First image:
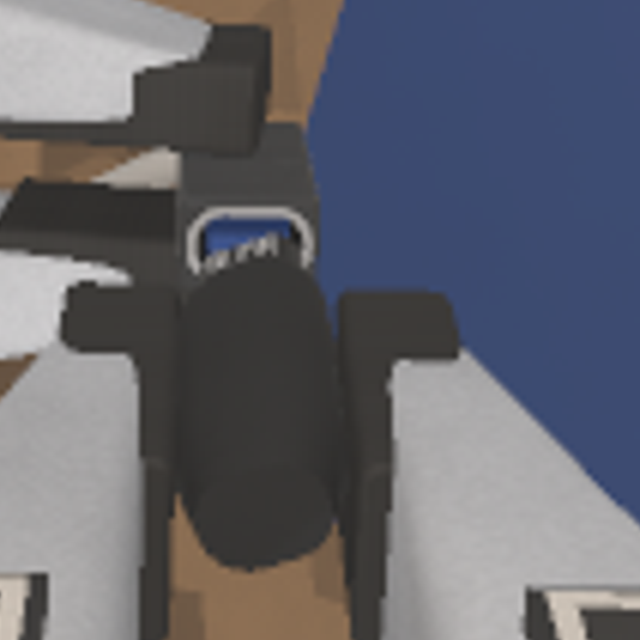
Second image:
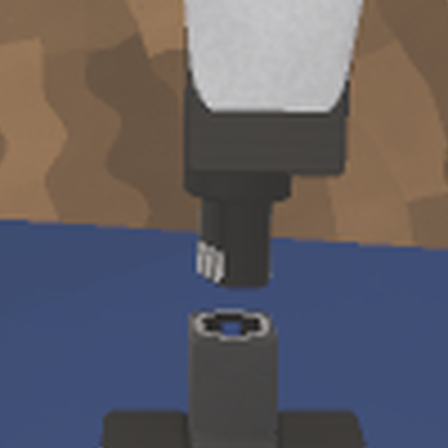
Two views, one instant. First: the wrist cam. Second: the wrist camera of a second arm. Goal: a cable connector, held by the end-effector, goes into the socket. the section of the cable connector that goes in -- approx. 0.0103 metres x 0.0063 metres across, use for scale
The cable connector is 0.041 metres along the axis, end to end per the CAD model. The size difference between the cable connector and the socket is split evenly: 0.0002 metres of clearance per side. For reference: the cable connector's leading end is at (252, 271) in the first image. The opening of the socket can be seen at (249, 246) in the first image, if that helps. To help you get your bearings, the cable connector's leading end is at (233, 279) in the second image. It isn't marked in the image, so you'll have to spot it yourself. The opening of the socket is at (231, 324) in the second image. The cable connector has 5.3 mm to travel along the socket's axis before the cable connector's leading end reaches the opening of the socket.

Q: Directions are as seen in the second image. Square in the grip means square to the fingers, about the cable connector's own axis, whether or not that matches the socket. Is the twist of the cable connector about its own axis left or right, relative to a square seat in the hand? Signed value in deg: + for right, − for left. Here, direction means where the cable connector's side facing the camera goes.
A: 22
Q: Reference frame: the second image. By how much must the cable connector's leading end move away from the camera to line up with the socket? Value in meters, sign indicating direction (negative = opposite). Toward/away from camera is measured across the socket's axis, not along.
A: 0.0000
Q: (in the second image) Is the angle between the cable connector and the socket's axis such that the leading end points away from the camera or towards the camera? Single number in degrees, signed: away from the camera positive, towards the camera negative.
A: 2
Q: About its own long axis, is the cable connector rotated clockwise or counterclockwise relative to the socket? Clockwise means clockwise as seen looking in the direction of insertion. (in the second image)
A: counterclockwise
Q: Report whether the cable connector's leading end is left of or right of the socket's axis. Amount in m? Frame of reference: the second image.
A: right, 0.0002 m
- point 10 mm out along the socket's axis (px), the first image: (255, 290)
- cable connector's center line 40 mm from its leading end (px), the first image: (263, 511)
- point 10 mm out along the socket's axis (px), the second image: (232, 239)
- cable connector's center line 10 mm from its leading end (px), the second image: (236, 193)
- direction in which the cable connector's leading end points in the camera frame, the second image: [-0.02, 0.98, 0.22]
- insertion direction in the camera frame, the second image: [0.00, 0.98, 0.19]
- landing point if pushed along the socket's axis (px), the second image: (233, 324)
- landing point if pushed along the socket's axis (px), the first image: (249, 248)
